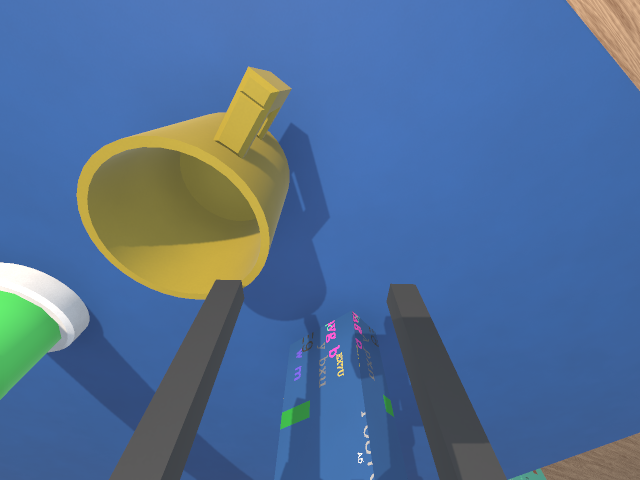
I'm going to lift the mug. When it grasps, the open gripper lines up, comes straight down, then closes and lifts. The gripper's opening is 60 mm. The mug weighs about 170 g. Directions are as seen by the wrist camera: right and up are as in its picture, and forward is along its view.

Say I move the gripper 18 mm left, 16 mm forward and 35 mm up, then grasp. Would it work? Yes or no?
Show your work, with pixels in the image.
Open fingertips: [215, 208] and [341, 211]
Their height above the table: 52 mm
Way in: clear.
The fingers overlap it by 25 mm from their tips.
Width at the pads: 3 mm
Once gripped, the pads press on it head-on.
Weight: about 170 g
Center of mass: [221, 183], 31 mm horizontally from the middle of where it's gripped
The pads can hold that.
Answer: Yes

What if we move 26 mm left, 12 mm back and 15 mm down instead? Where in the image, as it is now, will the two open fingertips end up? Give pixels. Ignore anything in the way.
[162, 335] and [325, 338]

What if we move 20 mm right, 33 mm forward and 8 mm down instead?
[298, 292] and [407, 294]

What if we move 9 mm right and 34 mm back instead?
[241, 310] and [451, 314]

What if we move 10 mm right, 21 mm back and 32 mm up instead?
[253, 202] and [433, 207]

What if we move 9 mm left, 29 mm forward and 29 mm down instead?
[243, 331] and [357, 334]

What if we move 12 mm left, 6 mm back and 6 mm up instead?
[209, 276] and [362, 279]

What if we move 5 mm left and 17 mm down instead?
[231, 328] and [376, 331]
